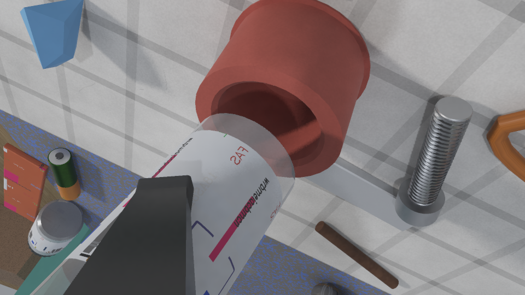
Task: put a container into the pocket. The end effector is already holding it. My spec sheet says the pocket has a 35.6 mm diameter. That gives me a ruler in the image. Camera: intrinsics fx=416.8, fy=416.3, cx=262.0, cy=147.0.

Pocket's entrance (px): (266, 128)
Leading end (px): (247, 156)
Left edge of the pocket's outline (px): (216, 104)
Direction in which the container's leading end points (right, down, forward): [0.47, -0.60, 0.65]
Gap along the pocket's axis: 12.7 mm
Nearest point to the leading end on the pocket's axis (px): (252, 157)
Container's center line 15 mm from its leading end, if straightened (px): (228, 195)
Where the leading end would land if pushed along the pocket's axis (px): (260, 127)
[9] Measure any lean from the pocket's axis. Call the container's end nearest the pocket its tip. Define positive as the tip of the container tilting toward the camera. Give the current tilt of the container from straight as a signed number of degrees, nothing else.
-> -4
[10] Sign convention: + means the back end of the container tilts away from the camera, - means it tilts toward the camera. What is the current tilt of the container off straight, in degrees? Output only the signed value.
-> -4
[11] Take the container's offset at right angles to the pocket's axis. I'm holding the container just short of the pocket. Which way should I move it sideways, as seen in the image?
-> Right.
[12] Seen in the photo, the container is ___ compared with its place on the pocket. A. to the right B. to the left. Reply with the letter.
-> B
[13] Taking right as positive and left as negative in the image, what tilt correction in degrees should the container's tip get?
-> -10°
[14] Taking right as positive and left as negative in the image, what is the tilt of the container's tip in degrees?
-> 10°
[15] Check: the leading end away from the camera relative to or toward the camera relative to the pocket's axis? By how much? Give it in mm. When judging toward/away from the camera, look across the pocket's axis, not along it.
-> 0.8 mm away
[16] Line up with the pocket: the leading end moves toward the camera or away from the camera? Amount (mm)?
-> 0.8 mm toward
